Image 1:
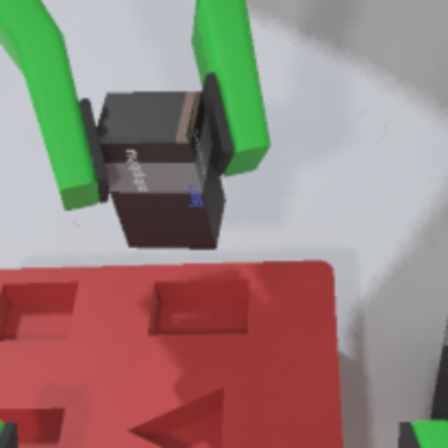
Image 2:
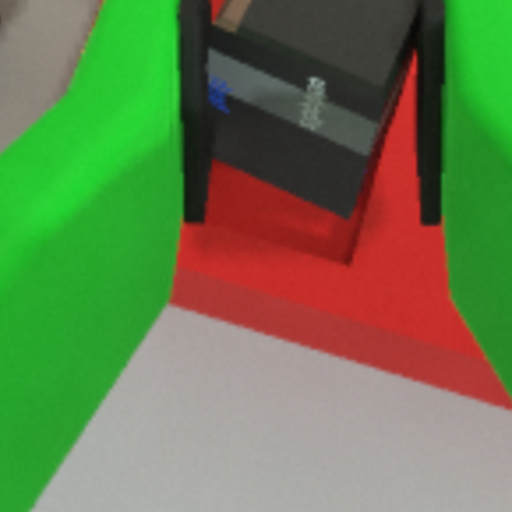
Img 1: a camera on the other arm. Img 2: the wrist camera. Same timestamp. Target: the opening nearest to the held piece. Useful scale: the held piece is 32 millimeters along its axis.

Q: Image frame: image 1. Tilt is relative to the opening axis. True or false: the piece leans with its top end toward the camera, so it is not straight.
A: True
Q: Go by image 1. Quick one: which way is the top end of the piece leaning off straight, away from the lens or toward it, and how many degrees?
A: Toward the lens, 7.9°
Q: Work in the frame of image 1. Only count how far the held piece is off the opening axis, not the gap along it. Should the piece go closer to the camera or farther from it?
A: Closer
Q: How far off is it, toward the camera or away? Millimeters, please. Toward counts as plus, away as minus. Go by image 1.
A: -1.5 mm
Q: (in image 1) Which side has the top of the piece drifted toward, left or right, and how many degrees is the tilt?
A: Left, 5.4°
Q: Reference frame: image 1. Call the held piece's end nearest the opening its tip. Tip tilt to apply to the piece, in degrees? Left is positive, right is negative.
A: +5.4°
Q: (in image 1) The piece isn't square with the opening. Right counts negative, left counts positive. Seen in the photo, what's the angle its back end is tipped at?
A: 5.4°
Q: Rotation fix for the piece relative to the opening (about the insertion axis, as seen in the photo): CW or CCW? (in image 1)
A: CCW
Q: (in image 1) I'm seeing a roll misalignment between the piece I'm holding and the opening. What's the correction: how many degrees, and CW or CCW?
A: 7.1° CCW
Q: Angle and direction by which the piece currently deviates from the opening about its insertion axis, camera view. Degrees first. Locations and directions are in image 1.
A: 7.1° clockwise
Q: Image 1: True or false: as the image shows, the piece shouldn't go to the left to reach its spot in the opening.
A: True
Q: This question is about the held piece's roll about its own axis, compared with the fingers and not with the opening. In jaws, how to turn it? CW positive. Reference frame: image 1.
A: -22.9°
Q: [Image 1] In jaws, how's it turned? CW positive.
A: +22.9°
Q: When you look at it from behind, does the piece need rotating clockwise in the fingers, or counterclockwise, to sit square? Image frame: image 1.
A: counterclockwise
